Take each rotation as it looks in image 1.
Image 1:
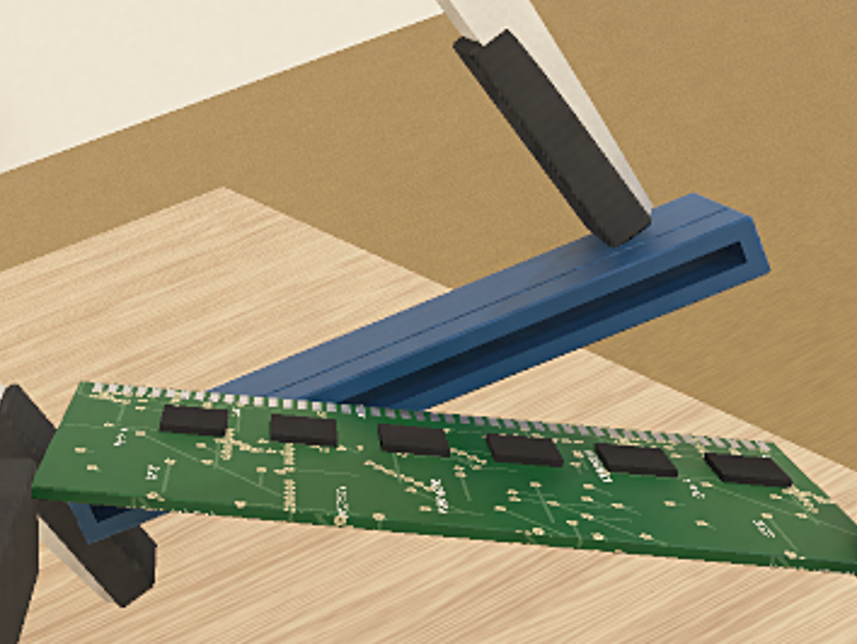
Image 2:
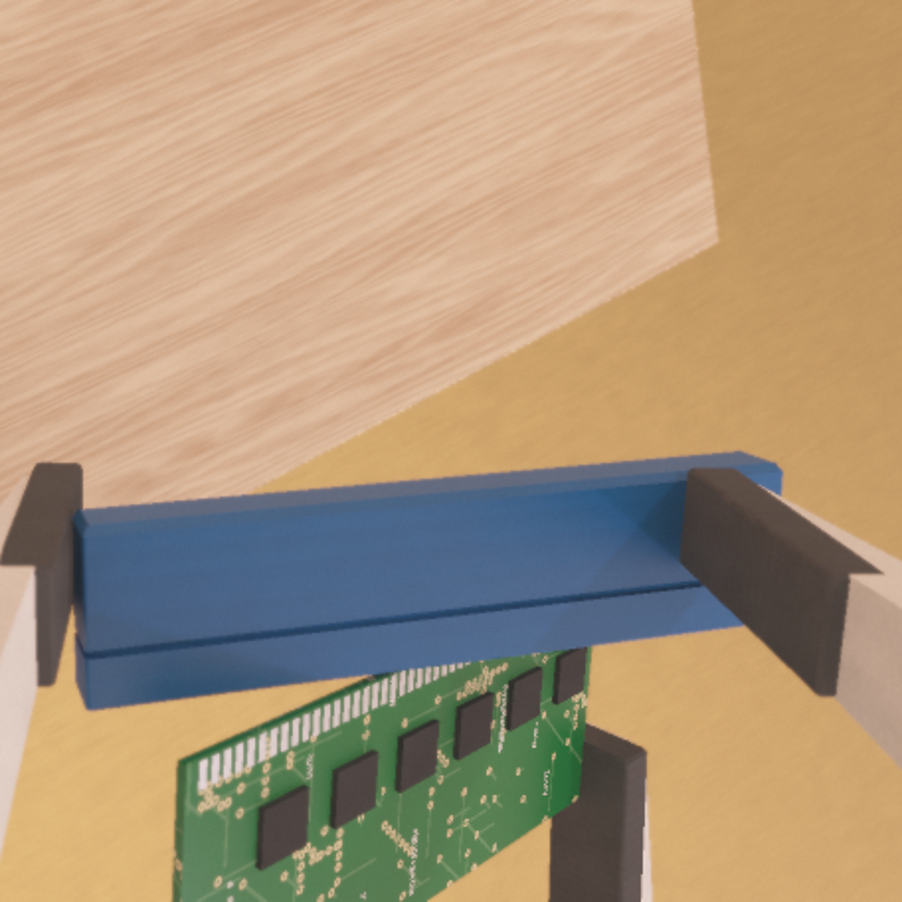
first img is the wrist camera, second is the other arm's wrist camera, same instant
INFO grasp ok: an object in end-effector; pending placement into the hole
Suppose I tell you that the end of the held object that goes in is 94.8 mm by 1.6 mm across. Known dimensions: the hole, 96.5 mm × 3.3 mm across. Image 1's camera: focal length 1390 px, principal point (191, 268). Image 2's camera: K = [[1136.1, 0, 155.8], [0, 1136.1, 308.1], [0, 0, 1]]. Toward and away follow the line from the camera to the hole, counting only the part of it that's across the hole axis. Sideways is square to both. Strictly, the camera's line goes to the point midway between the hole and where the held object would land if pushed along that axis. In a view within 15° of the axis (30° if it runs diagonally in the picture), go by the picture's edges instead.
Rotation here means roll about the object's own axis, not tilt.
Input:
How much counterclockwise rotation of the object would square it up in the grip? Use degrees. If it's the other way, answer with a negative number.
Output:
4
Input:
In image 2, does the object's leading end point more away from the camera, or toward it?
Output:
Toward
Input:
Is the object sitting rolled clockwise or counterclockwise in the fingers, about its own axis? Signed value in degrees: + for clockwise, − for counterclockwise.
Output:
4
